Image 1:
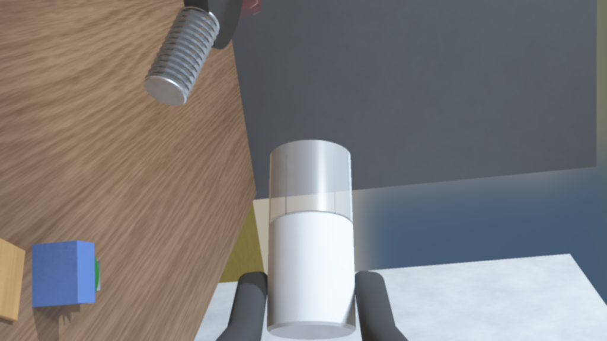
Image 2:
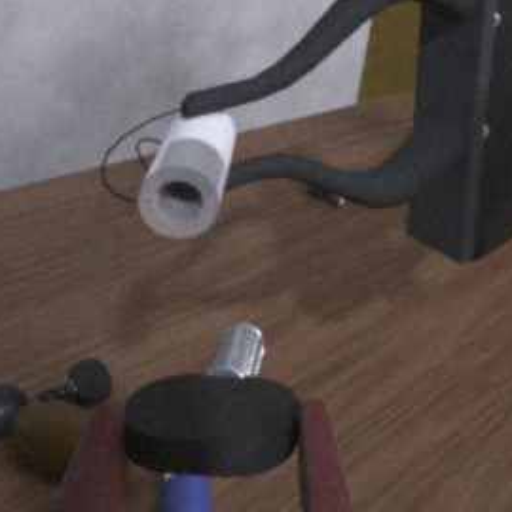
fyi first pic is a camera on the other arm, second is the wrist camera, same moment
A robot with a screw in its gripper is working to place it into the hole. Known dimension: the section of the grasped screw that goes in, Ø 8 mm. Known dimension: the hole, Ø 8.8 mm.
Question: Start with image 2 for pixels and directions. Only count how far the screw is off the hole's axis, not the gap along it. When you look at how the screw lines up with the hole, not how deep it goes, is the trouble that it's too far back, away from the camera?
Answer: Yes

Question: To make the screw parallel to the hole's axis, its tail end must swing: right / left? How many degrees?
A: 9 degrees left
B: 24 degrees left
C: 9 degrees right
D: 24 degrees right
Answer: C

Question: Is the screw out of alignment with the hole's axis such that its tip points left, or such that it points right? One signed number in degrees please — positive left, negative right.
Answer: -9

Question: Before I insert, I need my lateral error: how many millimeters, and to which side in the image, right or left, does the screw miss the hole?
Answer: 16.5 mm, right

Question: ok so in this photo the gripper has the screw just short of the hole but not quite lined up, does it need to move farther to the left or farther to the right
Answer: farther to the left

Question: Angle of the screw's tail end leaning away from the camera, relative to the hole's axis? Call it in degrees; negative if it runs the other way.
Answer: -15

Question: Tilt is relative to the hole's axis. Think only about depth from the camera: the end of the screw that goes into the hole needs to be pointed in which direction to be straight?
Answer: Toward the camera
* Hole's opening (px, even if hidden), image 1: (310, 157)
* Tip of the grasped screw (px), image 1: (164, 92)
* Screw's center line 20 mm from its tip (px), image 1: (206, 7)
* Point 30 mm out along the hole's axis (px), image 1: (309, 20)
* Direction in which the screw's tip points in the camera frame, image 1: [-0.28, 0.84, -0.47]
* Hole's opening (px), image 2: (178, 202)
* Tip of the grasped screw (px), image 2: (243, 344)
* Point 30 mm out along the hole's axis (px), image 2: (139, 314)
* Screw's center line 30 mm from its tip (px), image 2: (204, 442)
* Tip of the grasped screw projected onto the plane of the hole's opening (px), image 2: (246, 318)
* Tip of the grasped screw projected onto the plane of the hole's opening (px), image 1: (161, 129)

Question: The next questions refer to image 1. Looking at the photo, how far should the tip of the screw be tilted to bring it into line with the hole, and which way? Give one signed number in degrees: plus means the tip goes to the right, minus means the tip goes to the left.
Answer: 17°

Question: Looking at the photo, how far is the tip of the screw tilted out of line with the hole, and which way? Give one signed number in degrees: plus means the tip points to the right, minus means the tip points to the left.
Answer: -17°
